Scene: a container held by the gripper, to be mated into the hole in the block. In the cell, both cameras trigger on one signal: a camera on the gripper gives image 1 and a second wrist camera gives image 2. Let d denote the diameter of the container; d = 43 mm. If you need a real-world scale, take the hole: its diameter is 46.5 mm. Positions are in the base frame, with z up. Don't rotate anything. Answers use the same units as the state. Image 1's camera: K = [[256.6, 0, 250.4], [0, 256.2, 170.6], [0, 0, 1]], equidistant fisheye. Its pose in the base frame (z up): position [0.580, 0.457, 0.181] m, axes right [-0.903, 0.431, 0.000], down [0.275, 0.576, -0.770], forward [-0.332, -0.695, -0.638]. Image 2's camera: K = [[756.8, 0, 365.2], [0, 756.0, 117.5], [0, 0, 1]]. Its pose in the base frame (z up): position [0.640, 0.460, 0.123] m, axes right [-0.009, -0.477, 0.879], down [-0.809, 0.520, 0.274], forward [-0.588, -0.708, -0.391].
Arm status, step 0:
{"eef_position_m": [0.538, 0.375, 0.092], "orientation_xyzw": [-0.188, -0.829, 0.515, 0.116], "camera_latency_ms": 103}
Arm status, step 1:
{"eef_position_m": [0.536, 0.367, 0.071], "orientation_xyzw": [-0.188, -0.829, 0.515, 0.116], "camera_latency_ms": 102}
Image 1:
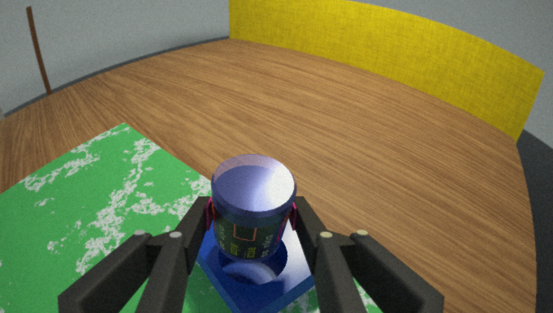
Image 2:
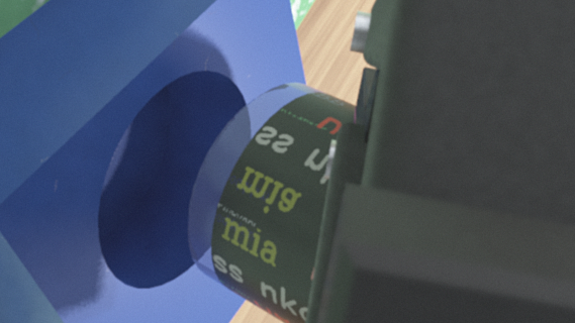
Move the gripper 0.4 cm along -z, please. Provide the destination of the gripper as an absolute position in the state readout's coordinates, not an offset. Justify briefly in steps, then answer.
Now at [0.536, 0.367, 0.071]
Move by [0.000, 0.000, -0.004]
x: 0.536 + 0.000 = 0.536
y: 0.367 + 0.000 = 0.367
z: 0.071 - 0.004 = 0.067
Answer: [0.536, 0.367, 0.067]
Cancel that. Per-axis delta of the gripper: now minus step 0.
[-0.002, -0.008, -0.021]
